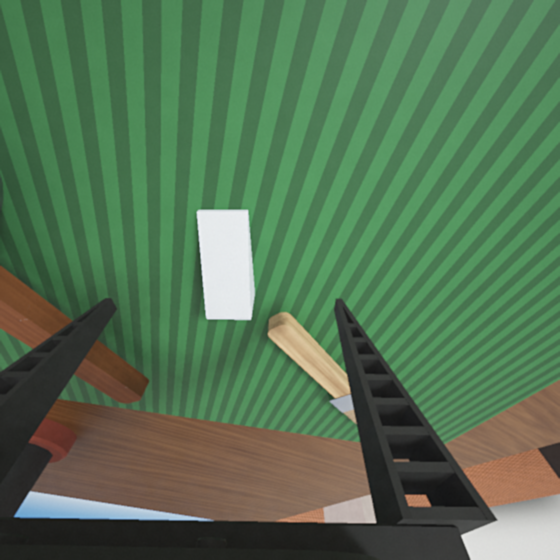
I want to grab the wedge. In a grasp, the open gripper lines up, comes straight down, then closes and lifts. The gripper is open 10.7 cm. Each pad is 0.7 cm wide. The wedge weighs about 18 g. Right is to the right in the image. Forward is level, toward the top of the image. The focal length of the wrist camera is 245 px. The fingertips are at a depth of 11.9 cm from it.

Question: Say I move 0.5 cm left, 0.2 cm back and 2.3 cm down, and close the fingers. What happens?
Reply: It's held firmly, and lifts cleanly.
